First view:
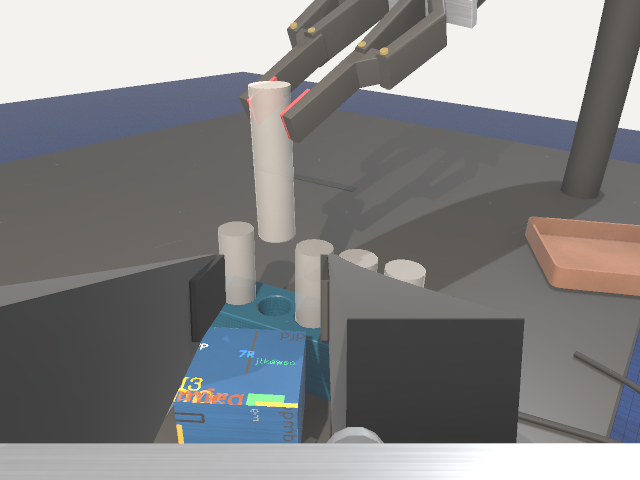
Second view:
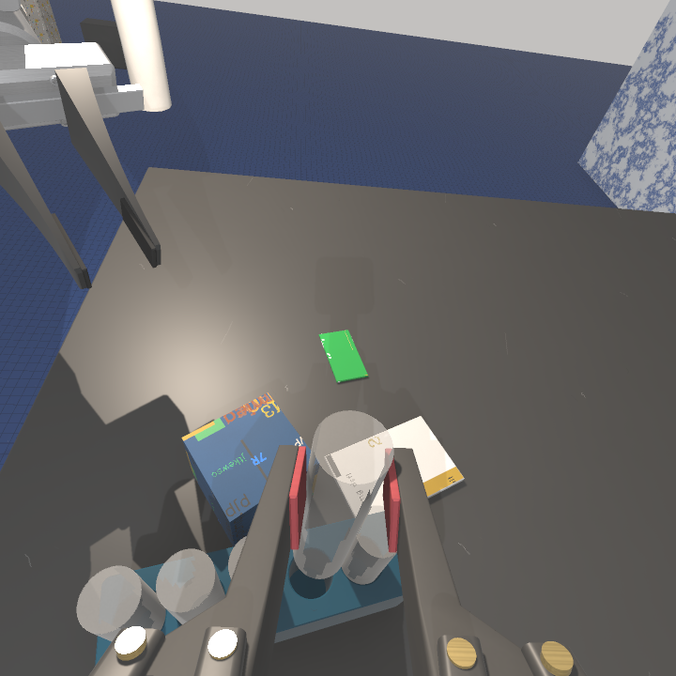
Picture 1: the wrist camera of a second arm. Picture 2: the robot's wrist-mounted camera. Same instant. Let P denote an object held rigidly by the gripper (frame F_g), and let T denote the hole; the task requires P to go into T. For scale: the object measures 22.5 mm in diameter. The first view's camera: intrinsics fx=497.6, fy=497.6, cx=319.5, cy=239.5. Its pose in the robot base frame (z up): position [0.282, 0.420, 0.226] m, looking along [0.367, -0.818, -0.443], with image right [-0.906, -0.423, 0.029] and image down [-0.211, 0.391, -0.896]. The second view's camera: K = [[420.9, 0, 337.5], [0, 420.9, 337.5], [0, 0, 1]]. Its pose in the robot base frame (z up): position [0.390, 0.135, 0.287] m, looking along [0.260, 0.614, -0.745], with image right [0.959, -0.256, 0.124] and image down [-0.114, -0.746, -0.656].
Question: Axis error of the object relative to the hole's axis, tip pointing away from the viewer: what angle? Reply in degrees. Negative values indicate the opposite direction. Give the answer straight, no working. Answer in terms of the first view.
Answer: 1
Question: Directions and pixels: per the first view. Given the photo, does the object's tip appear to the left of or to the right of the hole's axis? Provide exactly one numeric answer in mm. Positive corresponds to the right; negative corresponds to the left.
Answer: 2.0
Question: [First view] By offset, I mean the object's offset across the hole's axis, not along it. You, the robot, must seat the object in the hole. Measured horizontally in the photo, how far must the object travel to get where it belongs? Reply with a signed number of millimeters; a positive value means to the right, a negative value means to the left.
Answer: -2.0 mm
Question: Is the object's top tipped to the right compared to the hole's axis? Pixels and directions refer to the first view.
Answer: No
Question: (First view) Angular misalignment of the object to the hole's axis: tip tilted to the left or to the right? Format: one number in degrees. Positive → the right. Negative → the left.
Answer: 2
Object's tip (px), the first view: (277, 235)
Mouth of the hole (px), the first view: (274, 305)
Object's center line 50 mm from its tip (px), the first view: (273, 156)
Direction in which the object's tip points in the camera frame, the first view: [0.01, 0.89, 0.46]
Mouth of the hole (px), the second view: (311, 572)
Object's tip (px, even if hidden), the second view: (319, 550)
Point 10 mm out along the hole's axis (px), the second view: (313, 568)
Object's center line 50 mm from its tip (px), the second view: (334, 503)
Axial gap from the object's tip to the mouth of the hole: 50.5 mm
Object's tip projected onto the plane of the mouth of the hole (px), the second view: (310, 577)
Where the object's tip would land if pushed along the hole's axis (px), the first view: (277, 304)
